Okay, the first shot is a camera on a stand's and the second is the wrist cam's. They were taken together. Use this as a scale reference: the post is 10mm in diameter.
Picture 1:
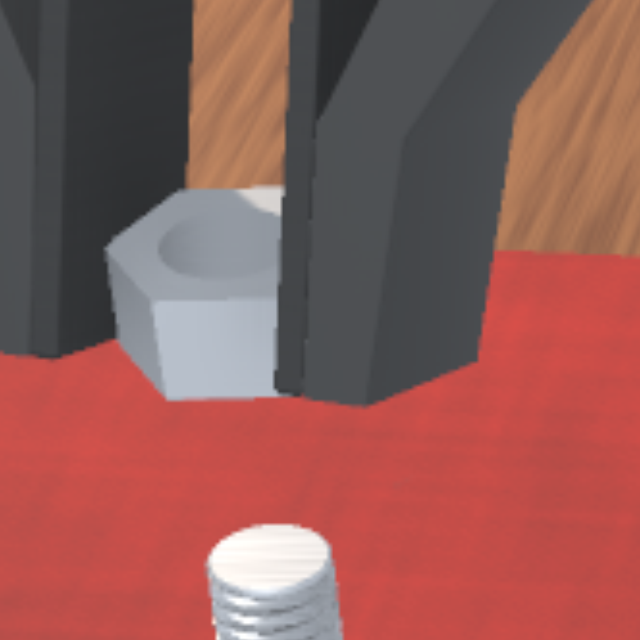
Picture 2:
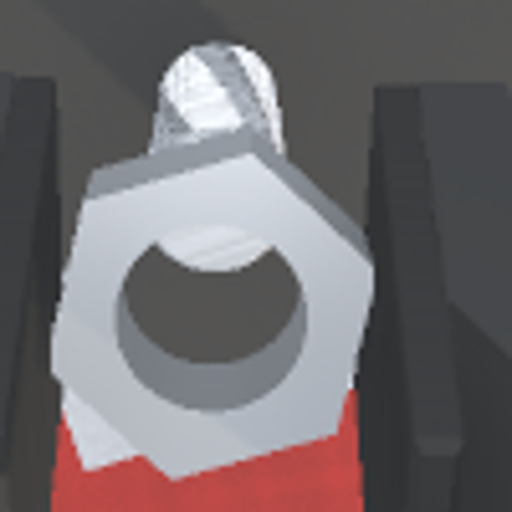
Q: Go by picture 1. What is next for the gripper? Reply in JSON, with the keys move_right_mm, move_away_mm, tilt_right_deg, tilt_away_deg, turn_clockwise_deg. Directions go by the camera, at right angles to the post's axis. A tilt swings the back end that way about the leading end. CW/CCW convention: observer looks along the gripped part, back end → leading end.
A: {"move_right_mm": 0.0, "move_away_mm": 0.0, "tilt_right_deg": 1, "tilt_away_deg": 1, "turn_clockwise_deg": 0}
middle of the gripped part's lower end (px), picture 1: (242, 343)
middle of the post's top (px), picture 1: (269, 556)
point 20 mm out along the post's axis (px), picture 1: (240, 329)
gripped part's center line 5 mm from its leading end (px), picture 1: (234, 284)
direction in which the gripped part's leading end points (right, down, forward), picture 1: [0.05, 0.78, 0.62]
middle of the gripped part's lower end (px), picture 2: (211, 278)
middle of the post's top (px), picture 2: (214, 202)
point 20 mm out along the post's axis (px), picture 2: (211, 284)
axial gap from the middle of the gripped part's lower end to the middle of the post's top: 18.9 mm
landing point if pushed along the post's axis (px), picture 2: (214, 202)
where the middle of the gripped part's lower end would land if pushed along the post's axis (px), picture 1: (269, 556)
